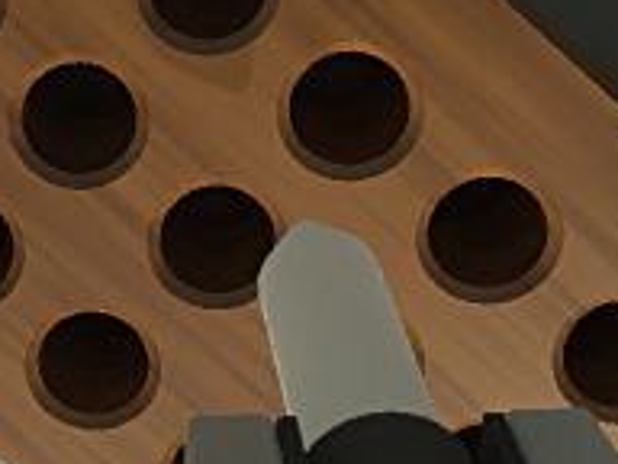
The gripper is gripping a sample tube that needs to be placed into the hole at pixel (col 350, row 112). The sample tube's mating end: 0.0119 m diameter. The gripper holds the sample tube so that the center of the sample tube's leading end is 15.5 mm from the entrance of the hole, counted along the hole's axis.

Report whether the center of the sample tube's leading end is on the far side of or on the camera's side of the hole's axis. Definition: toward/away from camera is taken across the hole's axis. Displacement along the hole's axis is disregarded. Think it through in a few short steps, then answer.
Tip at (304, 233), hole at (350, 112)
Gap along the axis ≈ 15.5 mm
Pushed straight in, it lands at (296, 186)
Its miss has a component of 60.5 px away from the camera
Scale that way ≈ 8.71 px/mm
Offset = 60.5 / 8.71 = 6.9 mm
Answer: far side
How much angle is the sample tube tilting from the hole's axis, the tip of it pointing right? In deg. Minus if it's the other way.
-3
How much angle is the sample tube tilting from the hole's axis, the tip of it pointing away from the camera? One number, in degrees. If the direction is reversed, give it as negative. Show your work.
Tip at (304, 233)
30 mm back along its center line: (353, 392)
If it were straight, that would be at (324, 350)
The difference has a component of 48.7 px away from the camera
At about 10.75 px/mm, that's 48.7 / 10.75 = 4.5 mm
Its rear end leans asin(4.5 / 30) = 9° that way, so its tip points towards the camera
Answer: -9
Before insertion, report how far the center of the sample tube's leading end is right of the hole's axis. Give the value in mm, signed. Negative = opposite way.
-7.5
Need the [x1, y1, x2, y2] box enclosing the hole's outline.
[289, 54, 411, 168]
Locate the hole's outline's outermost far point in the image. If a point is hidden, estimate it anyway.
(363, 167)
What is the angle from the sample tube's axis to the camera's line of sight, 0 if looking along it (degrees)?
28
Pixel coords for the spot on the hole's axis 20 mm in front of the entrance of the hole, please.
(367, 166)
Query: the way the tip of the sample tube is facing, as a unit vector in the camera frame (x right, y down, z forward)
[0.03, -0.41, 0.91]
